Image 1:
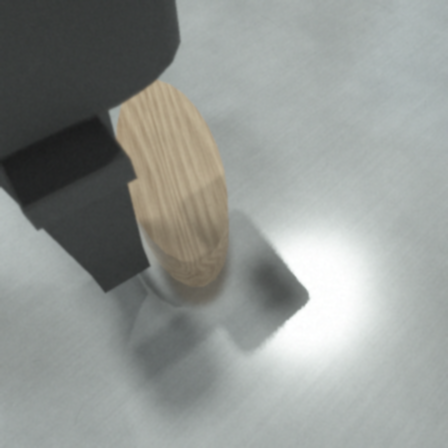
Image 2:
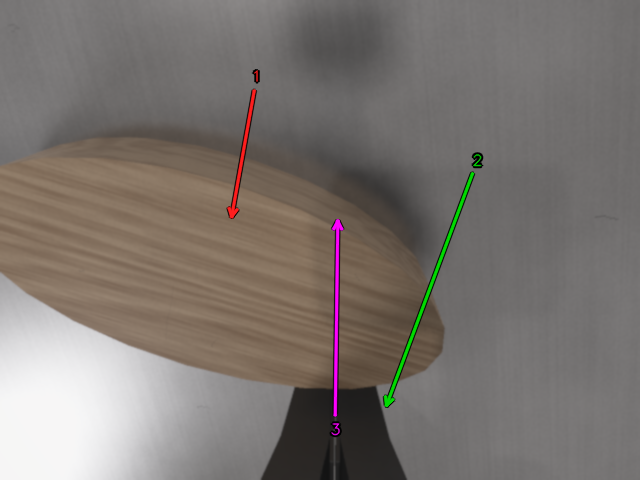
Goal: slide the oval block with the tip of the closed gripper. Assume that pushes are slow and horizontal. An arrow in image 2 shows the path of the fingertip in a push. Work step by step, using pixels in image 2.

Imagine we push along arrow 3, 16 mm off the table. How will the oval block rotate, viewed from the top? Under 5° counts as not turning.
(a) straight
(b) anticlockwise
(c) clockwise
Center of mass: [221, 259]
Path: [335, 415] to [337, 221]
Looking along the push, its line passes 29 mm right of the center of mass.
Pushing on the right turns it counterclockwise.
Answer: b
